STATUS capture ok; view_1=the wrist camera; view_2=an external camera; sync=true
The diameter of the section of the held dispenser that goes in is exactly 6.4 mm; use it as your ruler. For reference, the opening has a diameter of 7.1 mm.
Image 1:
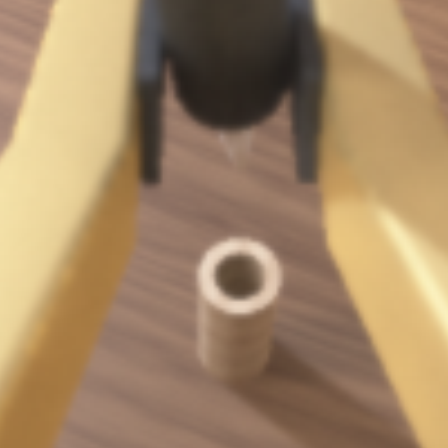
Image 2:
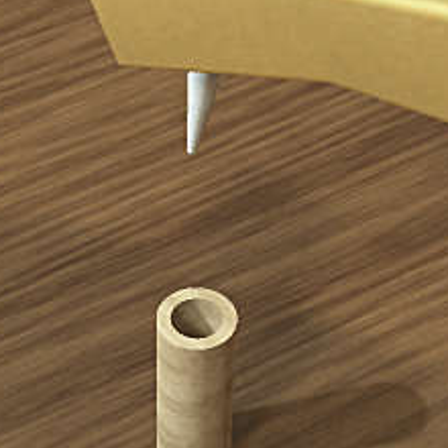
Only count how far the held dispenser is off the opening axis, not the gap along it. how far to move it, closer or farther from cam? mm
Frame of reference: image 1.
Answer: closer, 0.7 mm

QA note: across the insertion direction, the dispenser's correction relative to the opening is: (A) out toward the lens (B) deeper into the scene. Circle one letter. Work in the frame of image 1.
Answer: A

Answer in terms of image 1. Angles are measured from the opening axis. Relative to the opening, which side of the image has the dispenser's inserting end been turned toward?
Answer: Right

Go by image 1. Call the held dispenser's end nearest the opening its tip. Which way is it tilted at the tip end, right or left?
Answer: right

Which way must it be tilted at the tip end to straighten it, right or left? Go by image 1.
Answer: left

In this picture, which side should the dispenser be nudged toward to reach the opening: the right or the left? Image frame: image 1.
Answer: It should be nudged toward the right.

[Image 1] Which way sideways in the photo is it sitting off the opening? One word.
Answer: left

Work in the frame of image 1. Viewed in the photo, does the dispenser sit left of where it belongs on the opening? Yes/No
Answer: Yes

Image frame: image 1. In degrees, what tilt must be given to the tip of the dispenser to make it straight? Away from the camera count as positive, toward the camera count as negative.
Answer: -9.8°

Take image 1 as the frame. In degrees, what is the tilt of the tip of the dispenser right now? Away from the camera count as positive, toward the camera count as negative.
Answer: +9.8°

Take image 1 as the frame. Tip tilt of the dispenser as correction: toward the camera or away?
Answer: As correction, the tip should be tilted 9.8° toward the camera.
